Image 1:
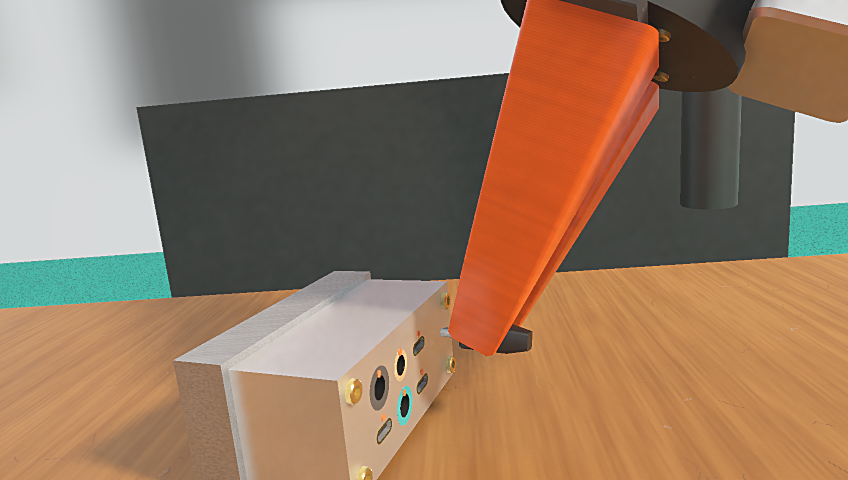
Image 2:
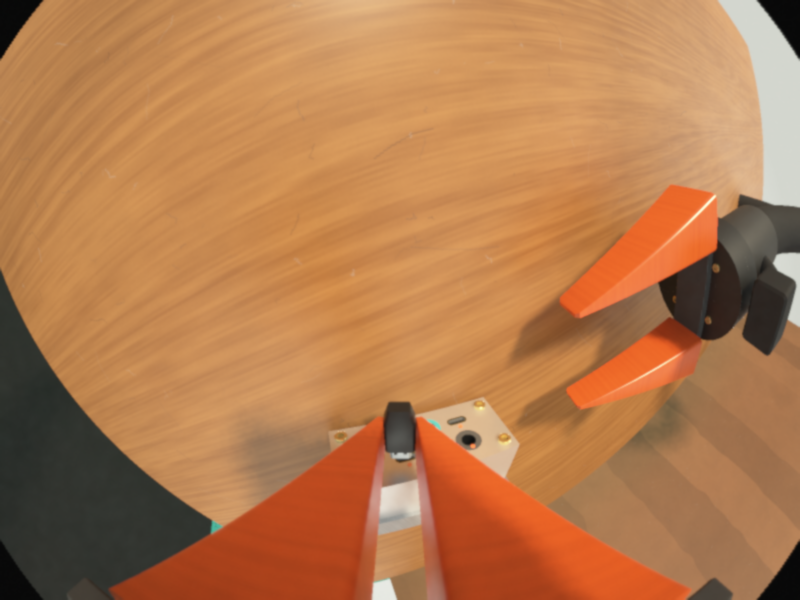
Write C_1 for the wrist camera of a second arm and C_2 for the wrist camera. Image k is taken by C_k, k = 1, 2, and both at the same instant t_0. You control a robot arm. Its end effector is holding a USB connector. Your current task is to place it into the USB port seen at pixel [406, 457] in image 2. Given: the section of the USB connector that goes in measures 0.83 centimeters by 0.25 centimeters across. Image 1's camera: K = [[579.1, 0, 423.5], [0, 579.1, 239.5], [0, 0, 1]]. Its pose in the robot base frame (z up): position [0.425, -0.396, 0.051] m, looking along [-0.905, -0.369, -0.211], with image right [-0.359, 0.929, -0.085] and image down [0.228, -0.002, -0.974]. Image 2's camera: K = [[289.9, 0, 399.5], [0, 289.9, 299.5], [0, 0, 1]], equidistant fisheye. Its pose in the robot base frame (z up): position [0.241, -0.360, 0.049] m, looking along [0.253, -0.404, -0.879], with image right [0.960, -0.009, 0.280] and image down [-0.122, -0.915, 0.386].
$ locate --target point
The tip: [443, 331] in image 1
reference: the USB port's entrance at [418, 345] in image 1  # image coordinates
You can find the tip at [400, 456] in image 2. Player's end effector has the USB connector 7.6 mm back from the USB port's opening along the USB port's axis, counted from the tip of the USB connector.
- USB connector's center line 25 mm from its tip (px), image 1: [520, 340]
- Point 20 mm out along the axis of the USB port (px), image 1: [478, 350]
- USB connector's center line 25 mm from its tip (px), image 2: [399, 412]
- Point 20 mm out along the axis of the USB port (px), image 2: [406, 428]
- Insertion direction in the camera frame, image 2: [0.01, 0.91, 0.40]
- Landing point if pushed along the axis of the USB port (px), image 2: [400, 466]
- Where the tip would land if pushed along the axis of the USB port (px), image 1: [421, 330]
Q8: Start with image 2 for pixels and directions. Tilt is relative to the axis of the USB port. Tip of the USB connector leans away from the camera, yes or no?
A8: No
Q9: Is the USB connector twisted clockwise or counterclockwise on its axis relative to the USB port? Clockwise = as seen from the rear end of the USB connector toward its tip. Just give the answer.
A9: Clockwise
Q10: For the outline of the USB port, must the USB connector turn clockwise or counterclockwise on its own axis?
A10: Counterclockwise
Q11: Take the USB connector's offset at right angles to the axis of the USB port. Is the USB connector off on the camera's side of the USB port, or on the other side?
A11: the camera's side
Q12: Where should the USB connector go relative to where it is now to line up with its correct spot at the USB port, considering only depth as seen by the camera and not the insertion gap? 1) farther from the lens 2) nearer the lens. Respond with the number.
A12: 1
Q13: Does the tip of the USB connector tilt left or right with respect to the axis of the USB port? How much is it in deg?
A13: Right, 0.8°
